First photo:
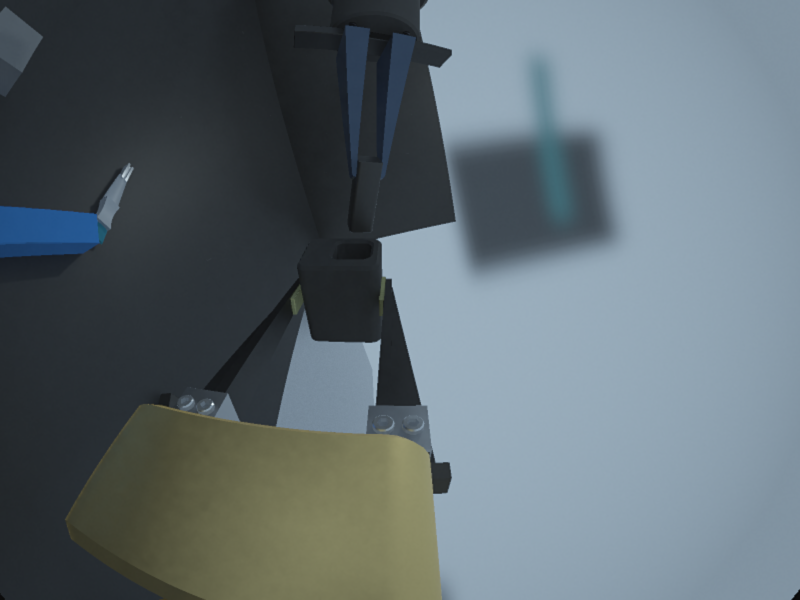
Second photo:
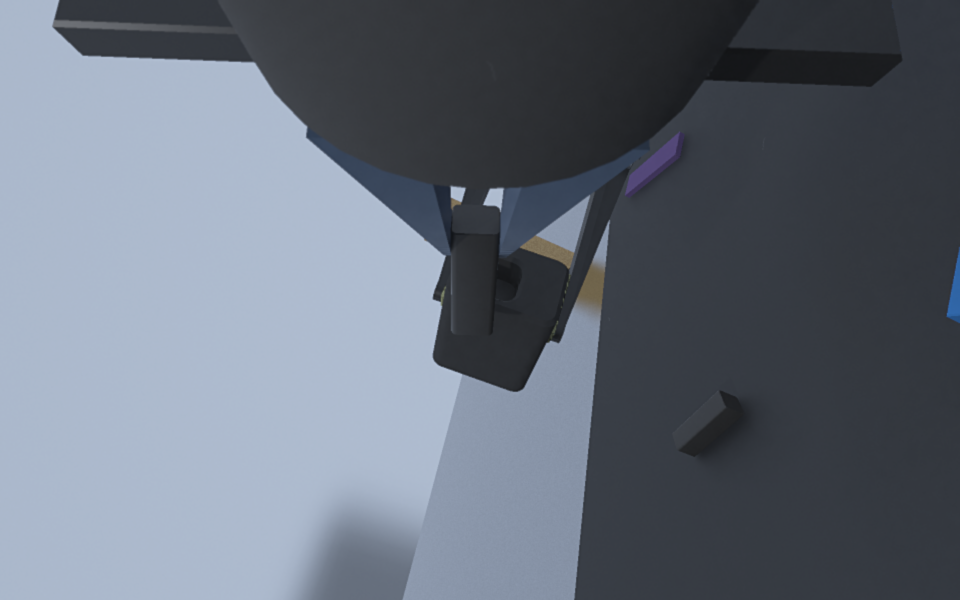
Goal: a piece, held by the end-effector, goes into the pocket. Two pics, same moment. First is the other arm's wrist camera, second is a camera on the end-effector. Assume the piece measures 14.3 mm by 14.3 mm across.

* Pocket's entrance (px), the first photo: (352, 249)
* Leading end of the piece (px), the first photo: (359, 227)
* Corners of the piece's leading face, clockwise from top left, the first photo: (346, 222), (368, 222), (372, 233), (349, 232)
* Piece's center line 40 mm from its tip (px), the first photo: (367, 166)
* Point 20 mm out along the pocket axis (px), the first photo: (350, 215)
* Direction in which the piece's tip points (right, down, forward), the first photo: [-0.18, 0.79, 0.59]
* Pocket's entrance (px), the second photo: (494, 273)
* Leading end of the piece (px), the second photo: (472, 320)
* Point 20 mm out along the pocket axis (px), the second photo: (505, 237)
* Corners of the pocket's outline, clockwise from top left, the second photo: (477, 247), (526, 264), (513, 302), (461, 283)
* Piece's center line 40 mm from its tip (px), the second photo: (475, 231)
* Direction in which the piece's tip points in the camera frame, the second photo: [-0.03, 0.69, 0.73]
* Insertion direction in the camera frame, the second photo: [-0.17, 0.61, 0.77]
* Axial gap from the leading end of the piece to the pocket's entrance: 1.7 mm
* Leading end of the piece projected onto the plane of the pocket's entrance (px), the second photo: (471, 323)
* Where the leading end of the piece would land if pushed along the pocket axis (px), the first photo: (359, 230)

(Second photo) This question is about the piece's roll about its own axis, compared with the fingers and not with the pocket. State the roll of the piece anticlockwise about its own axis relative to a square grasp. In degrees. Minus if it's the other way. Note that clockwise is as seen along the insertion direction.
0.0

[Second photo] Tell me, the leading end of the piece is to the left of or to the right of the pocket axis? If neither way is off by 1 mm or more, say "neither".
Left

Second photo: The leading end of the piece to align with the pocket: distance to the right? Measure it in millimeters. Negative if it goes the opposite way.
3.0

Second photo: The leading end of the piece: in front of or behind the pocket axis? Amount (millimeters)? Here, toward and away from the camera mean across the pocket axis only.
In front, 26.0 mm

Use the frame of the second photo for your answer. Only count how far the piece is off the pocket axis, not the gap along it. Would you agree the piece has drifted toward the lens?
Yes

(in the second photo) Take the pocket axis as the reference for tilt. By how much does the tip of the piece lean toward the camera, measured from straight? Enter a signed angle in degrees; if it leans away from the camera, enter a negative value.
3.0°

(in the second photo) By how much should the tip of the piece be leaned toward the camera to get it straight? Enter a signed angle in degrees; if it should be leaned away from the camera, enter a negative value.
-3.0°

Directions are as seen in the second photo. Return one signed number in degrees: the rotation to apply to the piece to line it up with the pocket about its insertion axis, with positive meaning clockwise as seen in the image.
15.2

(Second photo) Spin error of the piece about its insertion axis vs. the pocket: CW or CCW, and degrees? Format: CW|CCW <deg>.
CCW 15.2

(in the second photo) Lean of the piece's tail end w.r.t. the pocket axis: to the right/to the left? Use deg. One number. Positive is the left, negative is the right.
9.1

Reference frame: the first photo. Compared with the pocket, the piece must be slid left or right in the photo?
Left

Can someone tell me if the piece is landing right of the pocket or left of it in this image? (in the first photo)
It's landing right of it.

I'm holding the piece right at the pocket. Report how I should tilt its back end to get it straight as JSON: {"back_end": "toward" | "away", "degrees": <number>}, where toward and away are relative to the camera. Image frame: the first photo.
{"back_end": "away", "degrees": 3.7}
